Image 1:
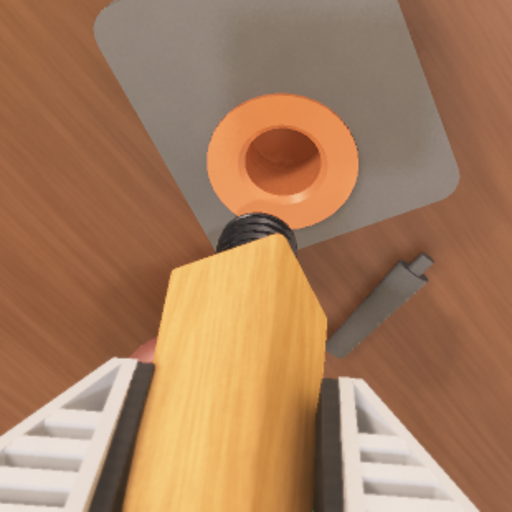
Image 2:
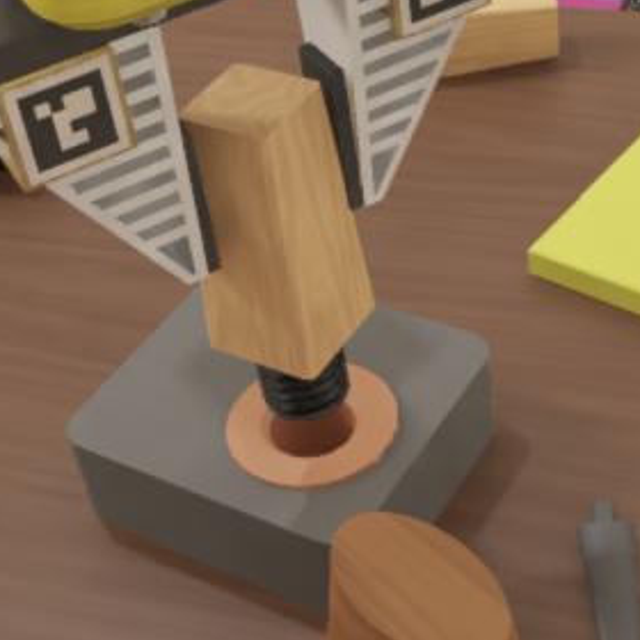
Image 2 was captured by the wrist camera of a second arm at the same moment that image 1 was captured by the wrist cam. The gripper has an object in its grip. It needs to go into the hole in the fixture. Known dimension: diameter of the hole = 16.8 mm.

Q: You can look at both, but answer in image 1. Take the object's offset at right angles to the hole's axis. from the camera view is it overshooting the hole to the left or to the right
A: to the left
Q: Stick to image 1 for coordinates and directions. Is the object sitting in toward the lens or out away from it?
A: out
